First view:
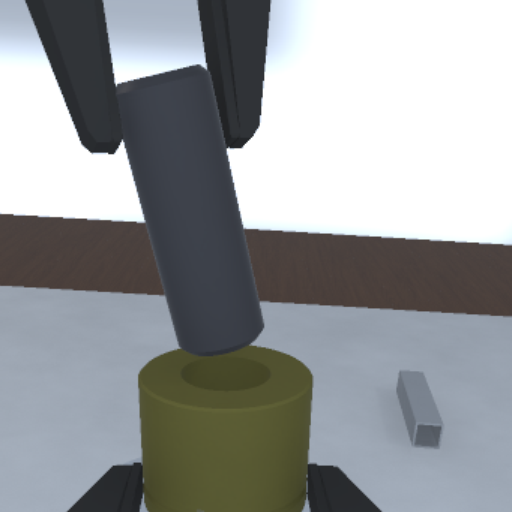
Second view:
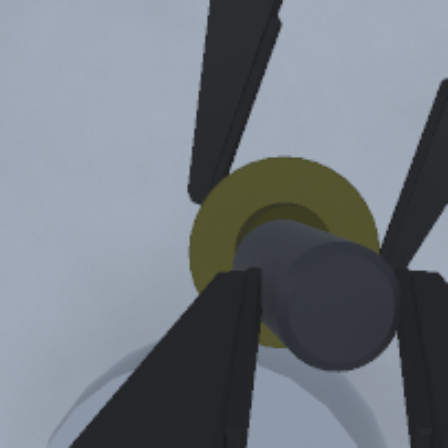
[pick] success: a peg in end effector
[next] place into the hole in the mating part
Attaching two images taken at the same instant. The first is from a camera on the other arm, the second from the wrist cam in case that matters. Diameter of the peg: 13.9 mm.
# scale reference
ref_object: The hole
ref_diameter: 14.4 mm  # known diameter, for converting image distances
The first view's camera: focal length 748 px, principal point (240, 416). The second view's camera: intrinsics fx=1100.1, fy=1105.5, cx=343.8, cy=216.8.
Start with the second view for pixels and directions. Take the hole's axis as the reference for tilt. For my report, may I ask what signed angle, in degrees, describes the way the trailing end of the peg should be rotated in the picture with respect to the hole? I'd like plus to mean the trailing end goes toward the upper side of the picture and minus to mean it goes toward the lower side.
+4°

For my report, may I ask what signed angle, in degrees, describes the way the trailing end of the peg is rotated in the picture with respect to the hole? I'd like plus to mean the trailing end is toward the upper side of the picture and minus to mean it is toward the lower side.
-4°

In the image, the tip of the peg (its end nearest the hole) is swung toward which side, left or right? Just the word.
left

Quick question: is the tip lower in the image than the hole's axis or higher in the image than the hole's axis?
lower

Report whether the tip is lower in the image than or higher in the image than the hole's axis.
lower
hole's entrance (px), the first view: (225, 372)
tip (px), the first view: (222, 341)
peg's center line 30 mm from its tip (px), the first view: (175, 146)
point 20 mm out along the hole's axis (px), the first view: (226, 247)
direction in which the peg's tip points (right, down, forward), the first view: [0.21, 0.88, 0.43]
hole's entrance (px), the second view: (284, 252)
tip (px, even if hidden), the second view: (280, 268)
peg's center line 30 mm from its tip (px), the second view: (323, 296)
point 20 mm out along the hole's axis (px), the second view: (276, 254)
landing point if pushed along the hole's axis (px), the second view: (282, 267)
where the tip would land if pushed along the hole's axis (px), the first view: (222, 367)

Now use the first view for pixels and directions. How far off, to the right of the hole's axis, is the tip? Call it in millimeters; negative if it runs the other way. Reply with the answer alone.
0
